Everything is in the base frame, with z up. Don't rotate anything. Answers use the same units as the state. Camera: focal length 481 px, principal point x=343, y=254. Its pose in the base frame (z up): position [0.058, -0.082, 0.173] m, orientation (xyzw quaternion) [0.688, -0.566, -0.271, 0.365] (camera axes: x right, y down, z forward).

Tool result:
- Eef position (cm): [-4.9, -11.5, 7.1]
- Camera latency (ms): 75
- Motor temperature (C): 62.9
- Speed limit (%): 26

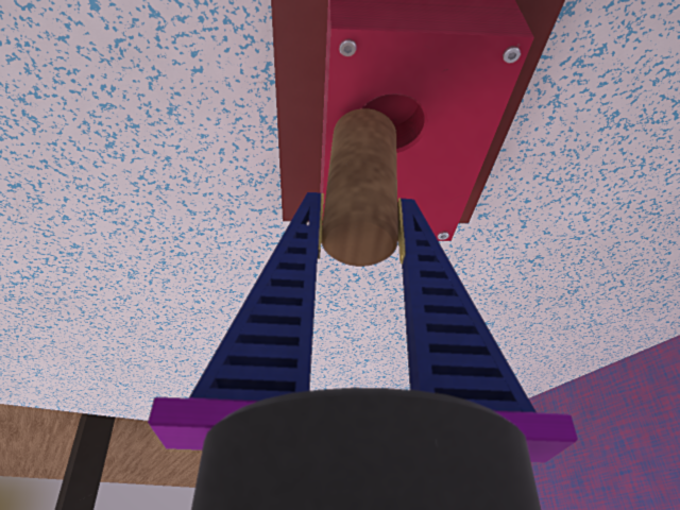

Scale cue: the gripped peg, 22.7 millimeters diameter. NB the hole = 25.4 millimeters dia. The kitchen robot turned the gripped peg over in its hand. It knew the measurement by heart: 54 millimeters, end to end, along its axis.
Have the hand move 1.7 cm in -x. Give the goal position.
[-6.6, -11.5, 7.1]
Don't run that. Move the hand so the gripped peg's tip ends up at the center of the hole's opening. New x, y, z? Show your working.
Now at [-4.9, -11.5, 7.1]
Move by [0.3, -0.9, -0.3]
x: -4.9 + 0.3 = -4.6
y: -11.5 - 0.9 = -12.4
z: 7.1 - 0.3 = 6.8
=> [-4.6, -12.4, 6.8]
